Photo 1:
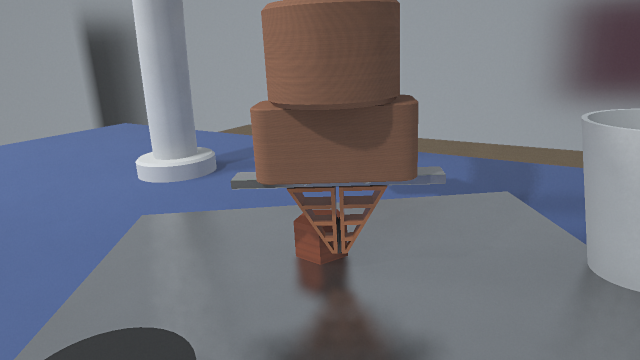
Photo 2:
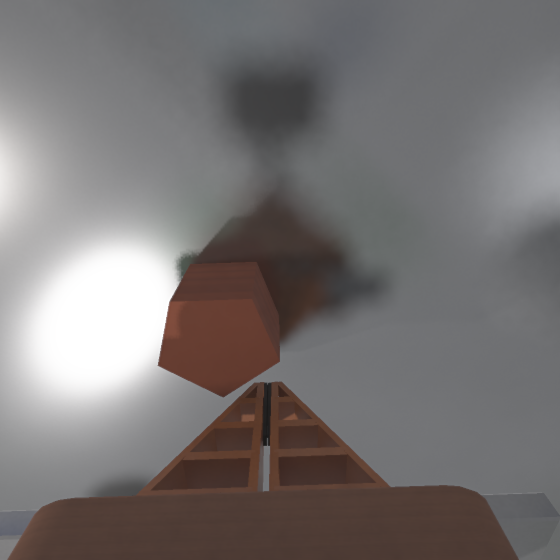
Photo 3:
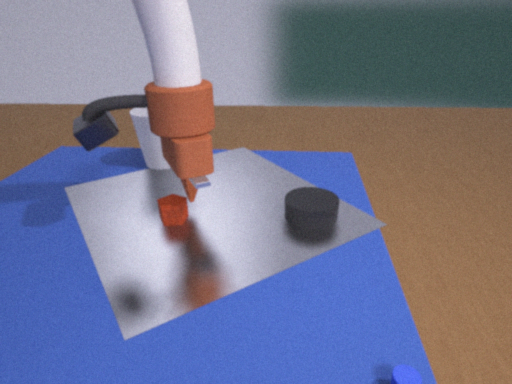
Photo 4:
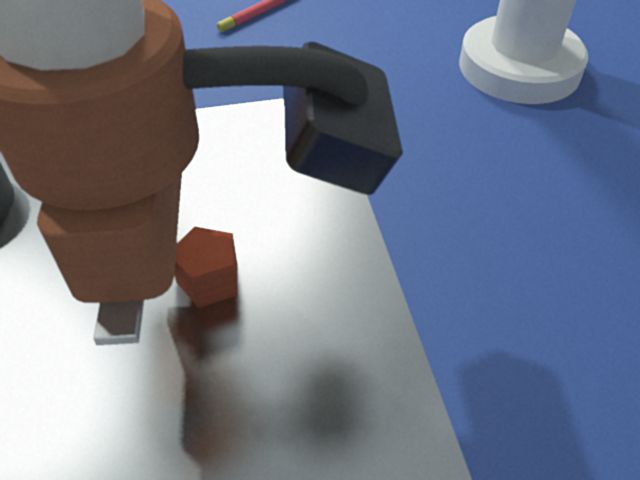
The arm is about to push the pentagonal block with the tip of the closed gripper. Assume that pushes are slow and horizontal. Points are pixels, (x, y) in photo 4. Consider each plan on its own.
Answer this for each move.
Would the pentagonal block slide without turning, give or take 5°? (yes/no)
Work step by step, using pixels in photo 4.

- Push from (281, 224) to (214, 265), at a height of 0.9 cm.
Center of mass: (207, 265)
The line of the push goes through the center of mass.
That leaves almost no lever to turn it.
Answer: yes

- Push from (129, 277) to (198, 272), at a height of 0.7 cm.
Center of mass: (207, 265)
The line of the push goes through the center of mass.
That leaves almost no lever to turn it.
Answer: yes

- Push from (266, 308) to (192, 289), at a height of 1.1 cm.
Center of mass: (207, 265)
Looking along the push, its line passes 1.6 cm left of the center of mass.
Pushing on the left turns it clockwise.
Answer: no
